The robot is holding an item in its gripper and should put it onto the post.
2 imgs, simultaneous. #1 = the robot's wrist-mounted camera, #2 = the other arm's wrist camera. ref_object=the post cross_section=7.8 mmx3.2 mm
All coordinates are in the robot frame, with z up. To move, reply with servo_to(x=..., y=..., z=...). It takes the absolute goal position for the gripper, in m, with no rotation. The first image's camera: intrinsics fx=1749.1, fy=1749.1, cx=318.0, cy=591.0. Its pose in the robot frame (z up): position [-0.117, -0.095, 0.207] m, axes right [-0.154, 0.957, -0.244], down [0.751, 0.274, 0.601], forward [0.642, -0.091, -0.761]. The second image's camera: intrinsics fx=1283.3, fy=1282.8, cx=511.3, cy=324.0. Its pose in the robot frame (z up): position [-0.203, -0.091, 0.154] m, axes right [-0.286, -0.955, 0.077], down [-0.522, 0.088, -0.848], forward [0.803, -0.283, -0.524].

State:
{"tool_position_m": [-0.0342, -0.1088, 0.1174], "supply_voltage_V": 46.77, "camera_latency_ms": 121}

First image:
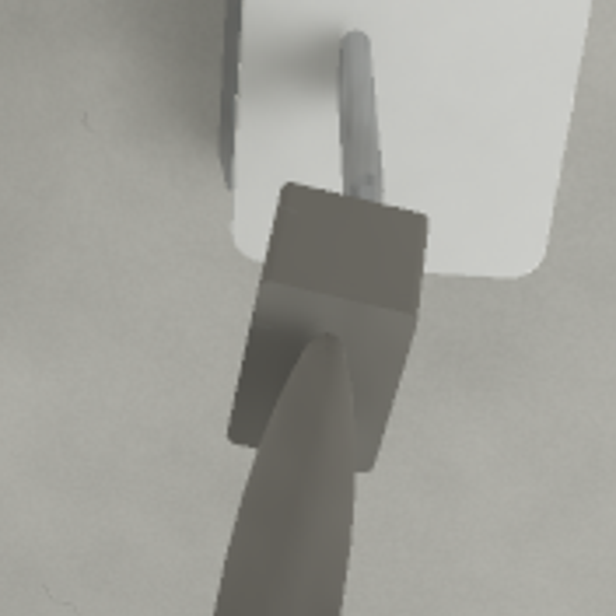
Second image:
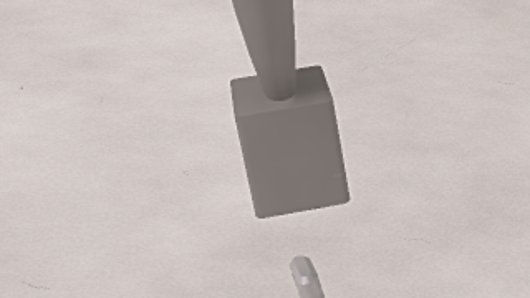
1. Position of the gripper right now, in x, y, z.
[-0.0342, -0.1088, 0.1174]
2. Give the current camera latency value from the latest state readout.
121 ms
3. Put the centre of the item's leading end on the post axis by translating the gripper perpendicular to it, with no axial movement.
servo_to(x=-0.0345, y=-0.1060, z=0.1166)
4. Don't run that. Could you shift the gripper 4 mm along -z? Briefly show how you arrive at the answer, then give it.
Now at [-0.0342, -0.1088, 0.1174]
Move by [0.0000, 0.0000, -0.0040]
x: -0.0342 + 0.0000 = -0.0342
y: -0.1088 + 0.0000 = -0.1088
z: 0.1174 - 0.0040 = 0.1134
Answer: servo_to(x=-0.0342, y=-0.1088, z=0.1134)
